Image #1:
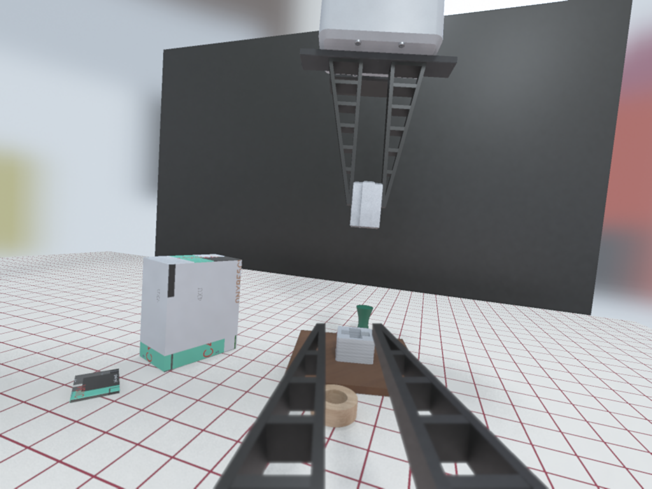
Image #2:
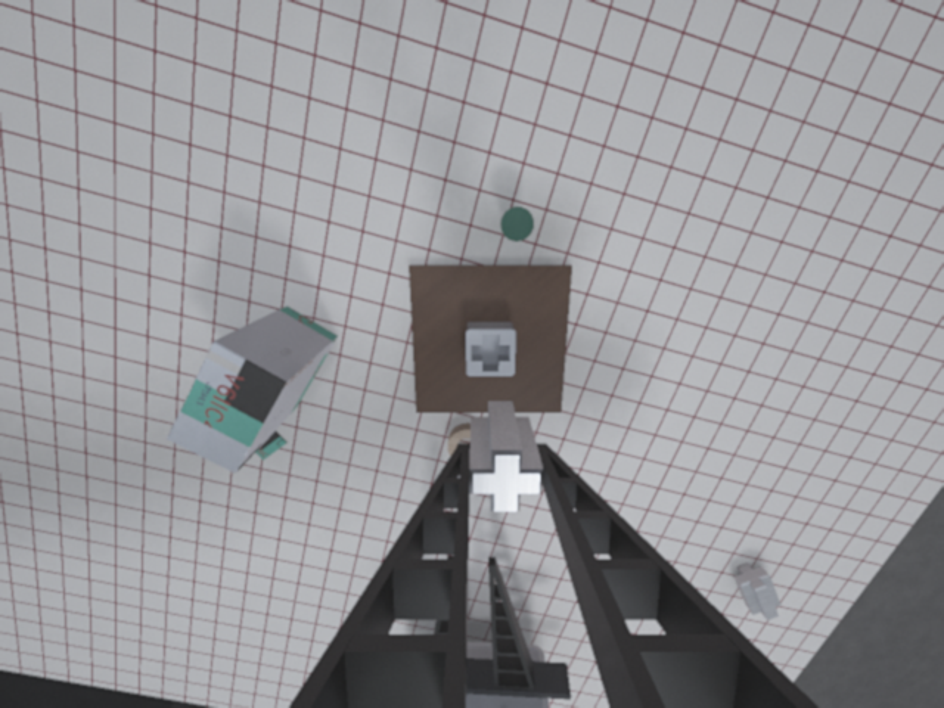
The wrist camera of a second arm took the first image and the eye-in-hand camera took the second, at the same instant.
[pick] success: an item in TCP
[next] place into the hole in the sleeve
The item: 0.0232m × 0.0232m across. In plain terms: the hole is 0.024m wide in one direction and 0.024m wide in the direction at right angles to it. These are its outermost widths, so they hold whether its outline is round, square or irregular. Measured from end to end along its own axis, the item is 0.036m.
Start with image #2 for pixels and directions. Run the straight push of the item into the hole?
Yes. It's lined up and straight, so guide it straight in.
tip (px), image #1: (364, 227)
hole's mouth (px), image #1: (355, 333)
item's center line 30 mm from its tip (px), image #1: (367, 190)
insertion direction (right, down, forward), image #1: [-0.08, 1.00, 0.06]
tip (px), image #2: (499, 425)
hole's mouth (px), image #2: (490, 353)
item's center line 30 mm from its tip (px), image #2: (504, 471)
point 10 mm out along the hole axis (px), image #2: (491, 358)
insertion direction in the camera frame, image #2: [0.00, -0.31, 0.95]
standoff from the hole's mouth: 88.2 mm
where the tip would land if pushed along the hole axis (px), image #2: (490, 353)
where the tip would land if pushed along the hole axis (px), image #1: (355, 333)
